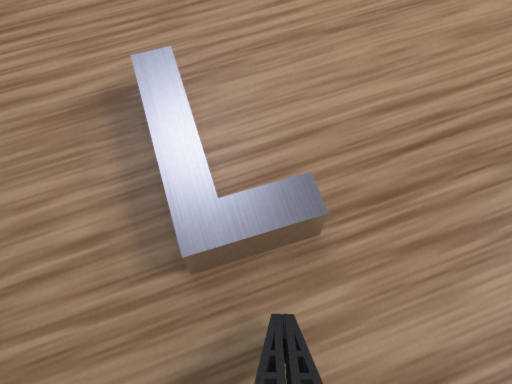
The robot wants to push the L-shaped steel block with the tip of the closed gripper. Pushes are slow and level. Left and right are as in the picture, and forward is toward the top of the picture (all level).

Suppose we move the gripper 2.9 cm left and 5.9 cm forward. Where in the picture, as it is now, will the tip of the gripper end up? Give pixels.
(215, 194)

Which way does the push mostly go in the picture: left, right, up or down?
up

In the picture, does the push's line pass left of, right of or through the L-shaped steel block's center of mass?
Through it

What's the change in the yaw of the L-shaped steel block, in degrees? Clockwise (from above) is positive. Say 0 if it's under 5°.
0

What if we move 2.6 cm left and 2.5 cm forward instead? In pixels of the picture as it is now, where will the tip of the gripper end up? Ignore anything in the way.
(220, 264)

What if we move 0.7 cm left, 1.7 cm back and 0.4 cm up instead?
(265, 371)
